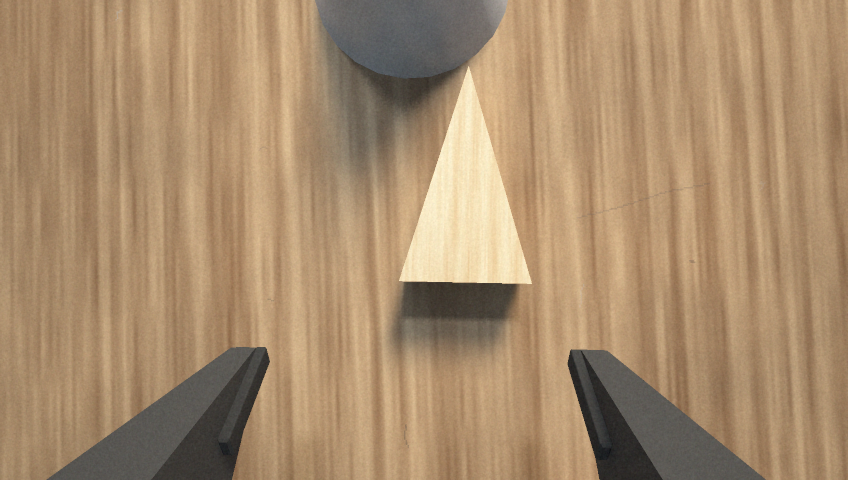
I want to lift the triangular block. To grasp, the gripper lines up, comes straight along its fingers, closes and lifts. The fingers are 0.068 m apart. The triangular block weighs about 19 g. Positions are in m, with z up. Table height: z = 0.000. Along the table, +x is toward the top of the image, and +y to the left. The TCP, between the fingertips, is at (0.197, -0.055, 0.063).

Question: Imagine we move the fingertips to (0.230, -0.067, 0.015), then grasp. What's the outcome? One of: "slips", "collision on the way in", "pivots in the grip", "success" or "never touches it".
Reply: success

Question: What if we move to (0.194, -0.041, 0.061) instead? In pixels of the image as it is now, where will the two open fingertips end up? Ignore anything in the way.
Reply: (214, 365) and (506, 367)

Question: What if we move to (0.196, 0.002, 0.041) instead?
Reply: (91, 340) and (336, 342)
